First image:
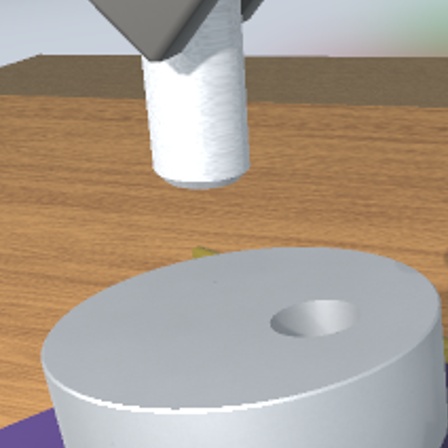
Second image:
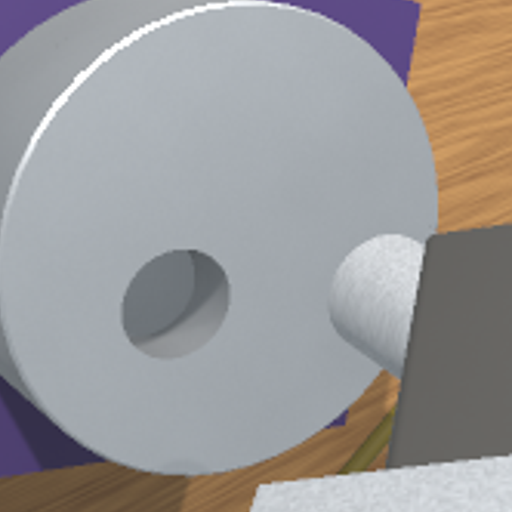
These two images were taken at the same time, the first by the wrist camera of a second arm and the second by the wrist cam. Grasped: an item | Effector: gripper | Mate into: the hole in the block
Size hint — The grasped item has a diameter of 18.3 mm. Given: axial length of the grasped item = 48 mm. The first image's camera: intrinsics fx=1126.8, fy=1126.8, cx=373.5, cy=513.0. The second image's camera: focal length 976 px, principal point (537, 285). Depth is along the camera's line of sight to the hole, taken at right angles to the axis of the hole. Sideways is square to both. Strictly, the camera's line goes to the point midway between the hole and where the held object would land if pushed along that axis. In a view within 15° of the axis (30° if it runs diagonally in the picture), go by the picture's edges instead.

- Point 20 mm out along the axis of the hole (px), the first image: (302, 221)
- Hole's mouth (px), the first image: (315, 317)

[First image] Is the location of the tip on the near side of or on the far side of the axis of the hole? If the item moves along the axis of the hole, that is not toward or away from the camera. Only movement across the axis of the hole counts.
Far side
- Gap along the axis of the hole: 29.3 mm
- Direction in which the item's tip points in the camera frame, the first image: [-0.01, 0.82, 0.57]
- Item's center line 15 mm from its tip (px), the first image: (196, 96)
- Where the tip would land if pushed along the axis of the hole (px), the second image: (268, 239)
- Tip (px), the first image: (202, 176)
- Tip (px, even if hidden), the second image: (375, 287)

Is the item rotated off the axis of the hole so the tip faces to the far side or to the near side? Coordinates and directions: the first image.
Far side

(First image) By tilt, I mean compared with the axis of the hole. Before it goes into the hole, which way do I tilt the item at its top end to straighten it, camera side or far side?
Far side
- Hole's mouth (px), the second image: (178, 304)
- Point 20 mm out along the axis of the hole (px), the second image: (244, 344)
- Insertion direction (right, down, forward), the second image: [-0.73, -0.28, 0.63]
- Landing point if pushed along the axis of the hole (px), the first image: (227, 318)
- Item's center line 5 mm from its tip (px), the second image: (393, 298)

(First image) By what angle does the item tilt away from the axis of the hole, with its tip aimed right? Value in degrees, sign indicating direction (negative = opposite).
-5
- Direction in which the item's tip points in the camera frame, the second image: [-0.65, -0.33, 0.68]

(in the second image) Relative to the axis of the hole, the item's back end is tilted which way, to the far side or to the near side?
Near side

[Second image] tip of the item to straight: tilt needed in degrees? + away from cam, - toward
-4°

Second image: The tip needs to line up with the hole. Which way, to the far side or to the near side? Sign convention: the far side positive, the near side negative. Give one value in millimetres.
-9.0

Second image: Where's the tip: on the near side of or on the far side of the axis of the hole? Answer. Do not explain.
Far side
